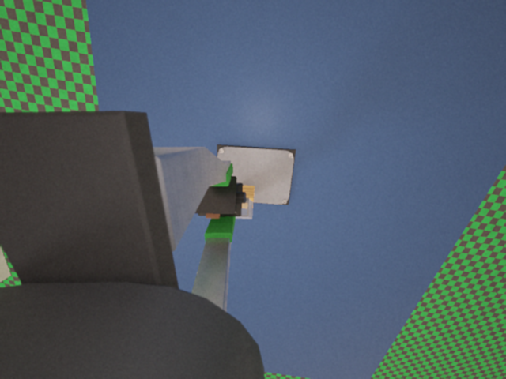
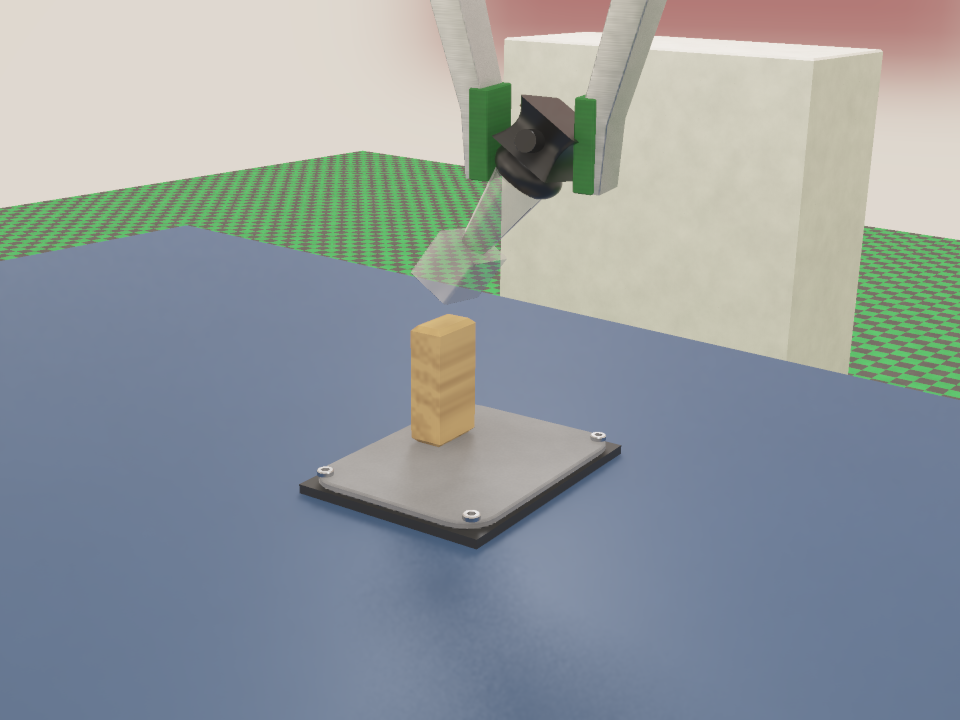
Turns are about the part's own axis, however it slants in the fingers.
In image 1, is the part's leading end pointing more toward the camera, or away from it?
Away
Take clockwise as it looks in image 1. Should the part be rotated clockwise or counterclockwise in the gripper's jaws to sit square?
Clockwise
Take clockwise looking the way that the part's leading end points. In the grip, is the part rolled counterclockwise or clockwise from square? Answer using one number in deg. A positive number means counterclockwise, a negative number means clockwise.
4
